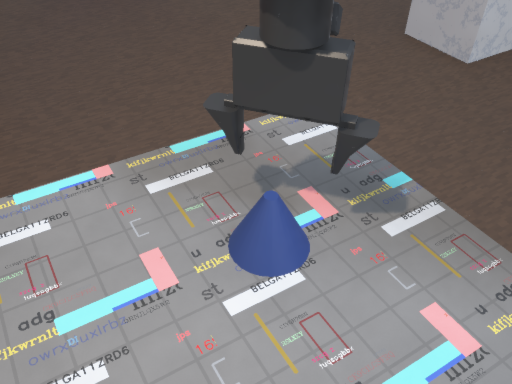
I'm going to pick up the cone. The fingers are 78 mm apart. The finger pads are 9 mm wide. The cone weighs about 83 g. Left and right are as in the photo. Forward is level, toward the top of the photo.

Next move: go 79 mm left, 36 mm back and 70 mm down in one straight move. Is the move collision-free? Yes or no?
No
